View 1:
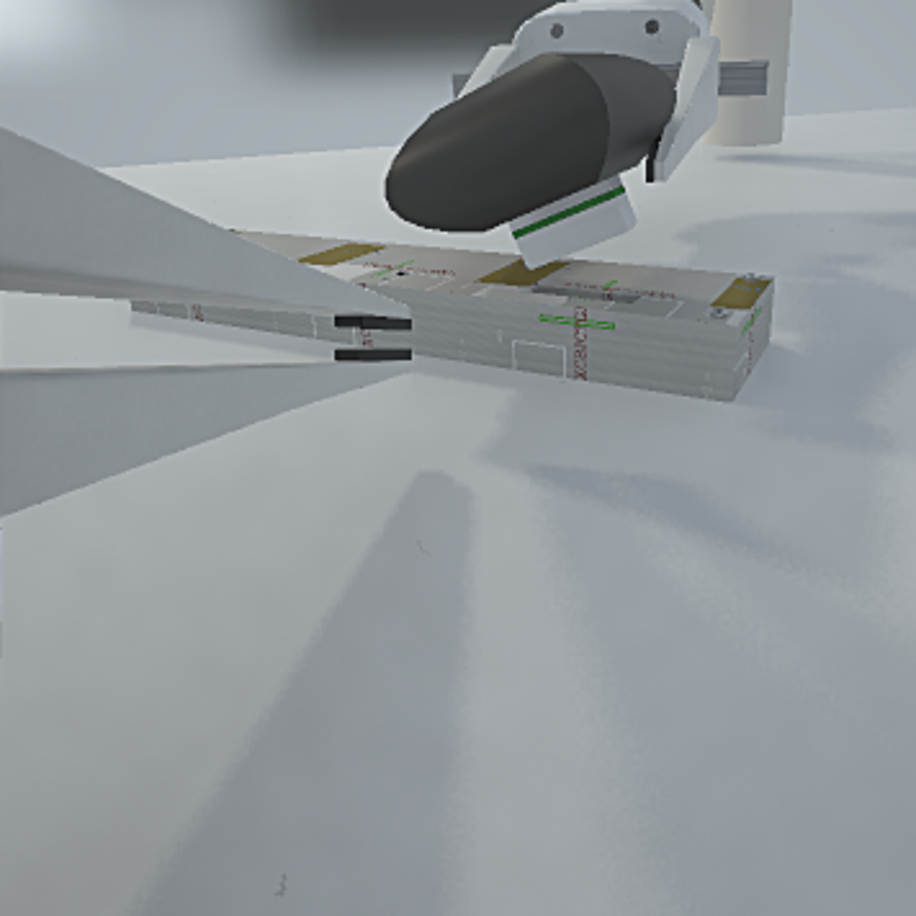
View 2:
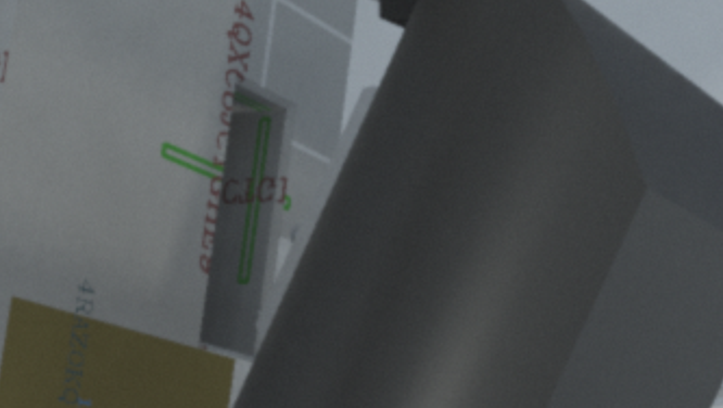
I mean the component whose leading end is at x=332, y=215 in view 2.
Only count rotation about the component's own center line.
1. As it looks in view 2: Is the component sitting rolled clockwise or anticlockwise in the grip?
Clockwise

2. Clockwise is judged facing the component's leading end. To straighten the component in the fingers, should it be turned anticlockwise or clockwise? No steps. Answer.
Clockwise

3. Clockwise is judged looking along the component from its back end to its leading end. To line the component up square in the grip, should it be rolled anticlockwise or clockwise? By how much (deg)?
Anticlockwise, 10°

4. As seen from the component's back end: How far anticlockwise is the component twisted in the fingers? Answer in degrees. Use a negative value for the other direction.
-10
